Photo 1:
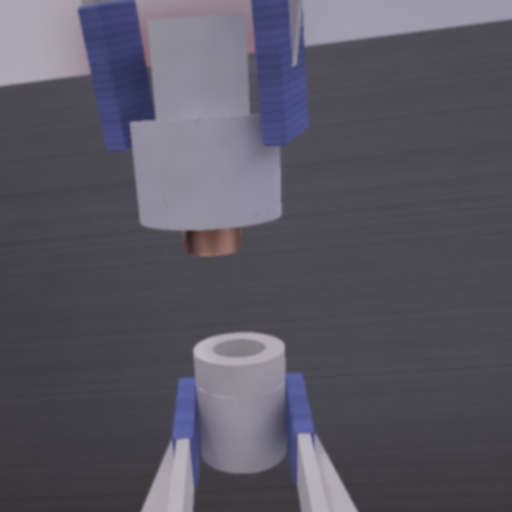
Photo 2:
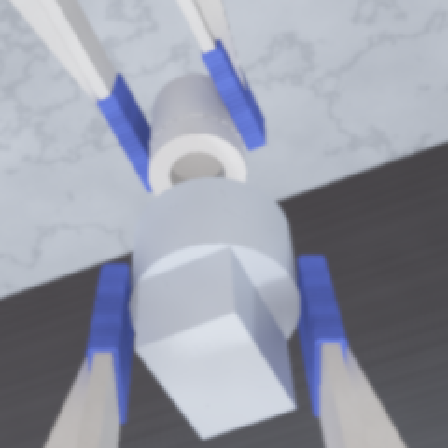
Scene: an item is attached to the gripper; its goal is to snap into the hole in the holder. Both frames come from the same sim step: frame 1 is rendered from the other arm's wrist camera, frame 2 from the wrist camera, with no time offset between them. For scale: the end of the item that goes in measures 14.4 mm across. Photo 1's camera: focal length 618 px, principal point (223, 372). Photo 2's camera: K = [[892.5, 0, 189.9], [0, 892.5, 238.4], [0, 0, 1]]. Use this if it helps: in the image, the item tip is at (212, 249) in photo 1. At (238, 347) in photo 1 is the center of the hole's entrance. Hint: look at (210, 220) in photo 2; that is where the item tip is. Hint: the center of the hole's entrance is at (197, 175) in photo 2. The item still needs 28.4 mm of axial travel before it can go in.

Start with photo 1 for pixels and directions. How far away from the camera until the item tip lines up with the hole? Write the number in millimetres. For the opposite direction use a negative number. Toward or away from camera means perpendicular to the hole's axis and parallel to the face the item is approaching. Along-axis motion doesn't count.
4.9
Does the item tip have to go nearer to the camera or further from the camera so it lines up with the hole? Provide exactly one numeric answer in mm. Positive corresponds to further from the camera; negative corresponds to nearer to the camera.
4.9
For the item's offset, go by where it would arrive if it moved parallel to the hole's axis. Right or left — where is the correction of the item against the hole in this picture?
Right
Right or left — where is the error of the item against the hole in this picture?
Left
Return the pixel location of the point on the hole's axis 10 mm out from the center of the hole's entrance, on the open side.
(237, 313)
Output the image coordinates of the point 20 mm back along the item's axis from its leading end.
(207, 165)
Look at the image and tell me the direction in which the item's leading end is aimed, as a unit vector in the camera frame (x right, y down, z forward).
[0.05, 0.92, 0.39]
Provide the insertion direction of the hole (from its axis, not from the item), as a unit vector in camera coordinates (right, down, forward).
[0.05, 0.92, 0.39]
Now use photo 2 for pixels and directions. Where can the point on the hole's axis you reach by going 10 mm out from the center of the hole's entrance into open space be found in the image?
(198, 198)
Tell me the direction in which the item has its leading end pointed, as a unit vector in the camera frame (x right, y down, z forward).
[-0.01, -0.61, 0.79]
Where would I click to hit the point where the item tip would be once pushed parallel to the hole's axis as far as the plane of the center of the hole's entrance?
(207, 153)
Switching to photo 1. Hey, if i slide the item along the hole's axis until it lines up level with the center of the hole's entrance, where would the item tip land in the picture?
(219, 355)
